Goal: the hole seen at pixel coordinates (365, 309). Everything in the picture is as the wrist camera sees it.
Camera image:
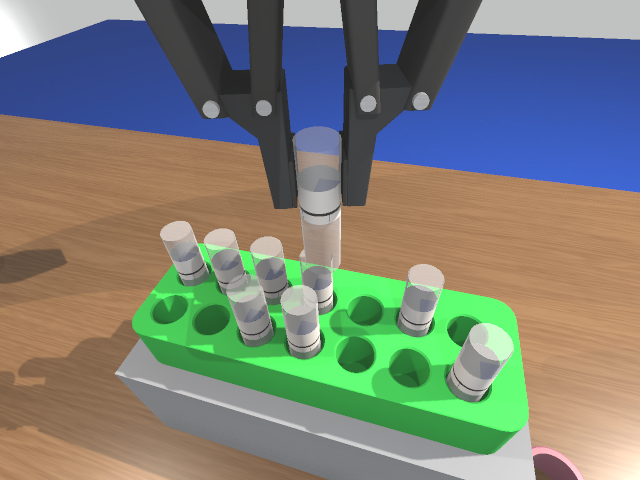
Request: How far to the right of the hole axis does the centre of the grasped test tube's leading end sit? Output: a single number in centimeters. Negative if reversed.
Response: -2.20

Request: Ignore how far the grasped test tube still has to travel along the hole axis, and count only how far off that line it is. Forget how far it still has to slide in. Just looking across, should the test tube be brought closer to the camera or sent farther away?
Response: farther away

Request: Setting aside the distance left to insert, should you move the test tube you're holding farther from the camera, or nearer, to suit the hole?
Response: Farther

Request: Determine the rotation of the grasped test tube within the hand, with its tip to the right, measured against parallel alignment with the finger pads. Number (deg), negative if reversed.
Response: 1

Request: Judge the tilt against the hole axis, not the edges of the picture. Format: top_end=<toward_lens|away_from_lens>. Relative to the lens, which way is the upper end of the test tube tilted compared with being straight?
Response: top_end=toward_lens

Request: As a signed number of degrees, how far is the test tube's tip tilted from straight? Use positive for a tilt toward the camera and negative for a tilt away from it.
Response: -2°
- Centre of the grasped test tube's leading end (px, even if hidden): (323, 262)
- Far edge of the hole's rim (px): (364, 295)
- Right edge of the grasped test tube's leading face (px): (338, 262)
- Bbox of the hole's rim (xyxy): [347, 295, 382, 324]
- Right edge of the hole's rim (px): (382, 310)
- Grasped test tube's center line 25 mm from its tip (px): (321, 224)
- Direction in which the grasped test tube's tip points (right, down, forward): [0.04, 0.69, 0.72]
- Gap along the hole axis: 4.09 cm
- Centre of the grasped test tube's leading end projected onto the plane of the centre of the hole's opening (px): (325, 311)
